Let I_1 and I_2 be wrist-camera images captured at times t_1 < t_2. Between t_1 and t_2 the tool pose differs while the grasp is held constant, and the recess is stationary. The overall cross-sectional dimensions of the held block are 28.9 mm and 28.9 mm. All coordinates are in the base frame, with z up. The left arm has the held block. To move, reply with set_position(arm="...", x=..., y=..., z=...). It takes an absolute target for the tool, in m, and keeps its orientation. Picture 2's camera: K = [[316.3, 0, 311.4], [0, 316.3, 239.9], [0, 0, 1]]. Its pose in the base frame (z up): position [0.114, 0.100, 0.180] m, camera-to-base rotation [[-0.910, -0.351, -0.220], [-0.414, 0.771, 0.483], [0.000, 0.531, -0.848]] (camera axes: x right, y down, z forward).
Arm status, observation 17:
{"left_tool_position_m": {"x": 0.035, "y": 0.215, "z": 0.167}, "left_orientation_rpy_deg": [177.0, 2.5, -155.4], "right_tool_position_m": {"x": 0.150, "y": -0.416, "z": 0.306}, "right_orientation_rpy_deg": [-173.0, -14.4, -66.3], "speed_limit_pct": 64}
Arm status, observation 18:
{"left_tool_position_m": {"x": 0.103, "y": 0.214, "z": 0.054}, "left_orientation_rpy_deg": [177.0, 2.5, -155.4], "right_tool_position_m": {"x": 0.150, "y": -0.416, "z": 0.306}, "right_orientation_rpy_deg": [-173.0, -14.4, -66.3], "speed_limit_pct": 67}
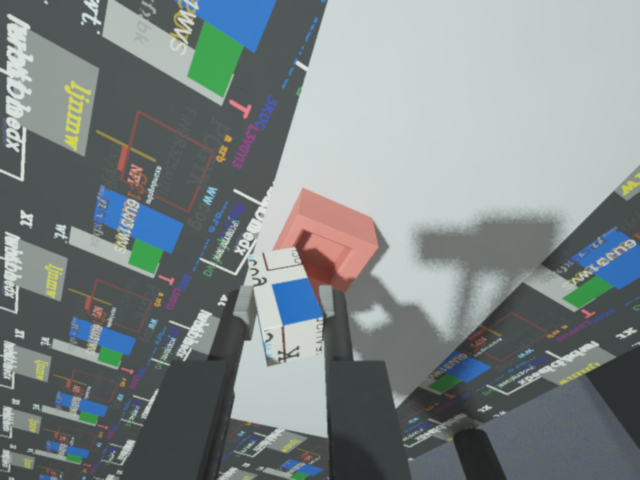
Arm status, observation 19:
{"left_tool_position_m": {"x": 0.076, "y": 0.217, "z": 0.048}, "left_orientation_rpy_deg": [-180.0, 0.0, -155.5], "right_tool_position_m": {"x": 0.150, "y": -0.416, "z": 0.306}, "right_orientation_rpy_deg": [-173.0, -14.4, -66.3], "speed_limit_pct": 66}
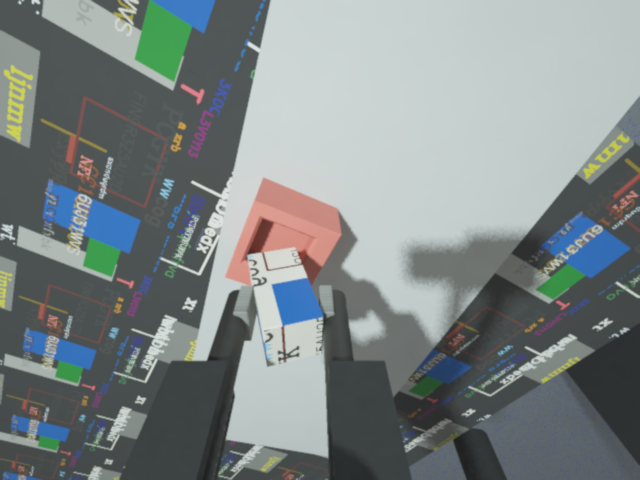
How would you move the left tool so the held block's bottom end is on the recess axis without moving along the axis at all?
set_position(arm="left", x=0.076, y=0.209, z=0.048)

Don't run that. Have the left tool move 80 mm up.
set_position(arm="left", x=0.076, y=0.217, z=0.128)
